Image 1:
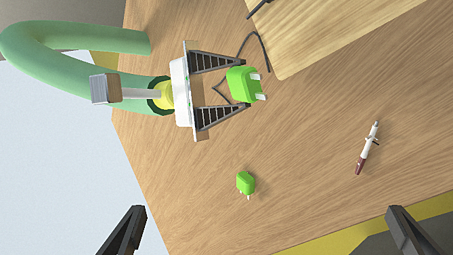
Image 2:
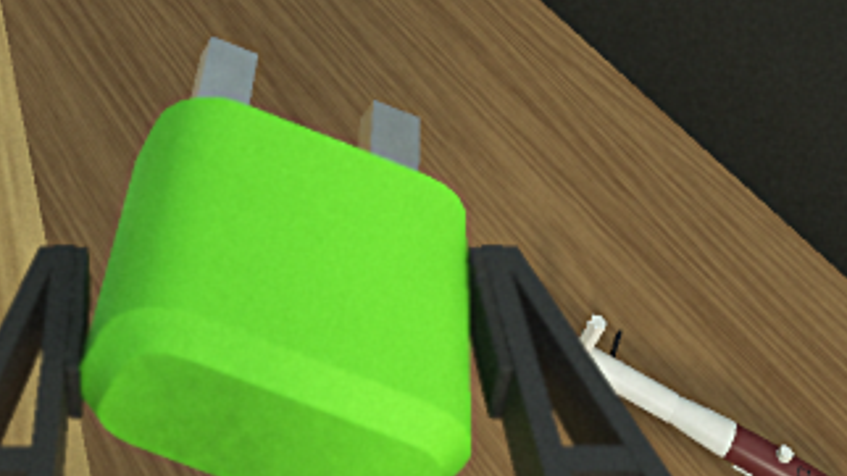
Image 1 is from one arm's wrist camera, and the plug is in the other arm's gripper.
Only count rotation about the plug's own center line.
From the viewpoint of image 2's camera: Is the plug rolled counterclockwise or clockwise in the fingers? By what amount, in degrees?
clockwise, 19 degrees
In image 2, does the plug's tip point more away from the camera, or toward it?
away
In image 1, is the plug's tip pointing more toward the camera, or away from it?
toward
